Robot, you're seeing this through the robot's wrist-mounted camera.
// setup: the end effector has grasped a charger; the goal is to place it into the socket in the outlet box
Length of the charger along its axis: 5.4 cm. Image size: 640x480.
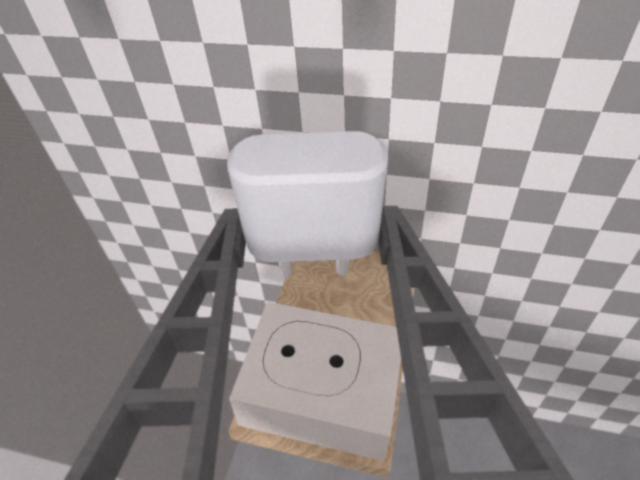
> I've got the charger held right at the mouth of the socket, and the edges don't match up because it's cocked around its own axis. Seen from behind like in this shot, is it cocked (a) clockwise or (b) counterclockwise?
b

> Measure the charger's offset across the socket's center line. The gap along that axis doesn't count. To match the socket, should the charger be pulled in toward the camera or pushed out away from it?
Pulled in

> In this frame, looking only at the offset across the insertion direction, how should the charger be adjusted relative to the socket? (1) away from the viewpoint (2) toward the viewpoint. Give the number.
2

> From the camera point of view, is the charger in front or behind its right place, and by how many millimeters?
Behind, 12.0 mm

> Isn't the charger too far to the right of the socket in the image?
Yes

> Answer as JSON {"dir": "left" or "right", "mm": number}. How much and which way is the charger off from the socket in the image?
{"dir": "right", "mm": 1.5}

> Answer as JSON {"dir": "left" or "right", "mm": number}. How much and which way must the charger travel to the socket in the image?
{"dir": "left", "mm": 1.5}

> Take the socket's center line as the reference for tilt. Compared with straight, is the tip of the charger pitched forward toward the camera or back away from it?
The tip is pitched back away from the camera.

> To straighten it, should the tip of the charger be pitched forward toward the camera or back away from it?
The tip should be pitched forward toward the camera.
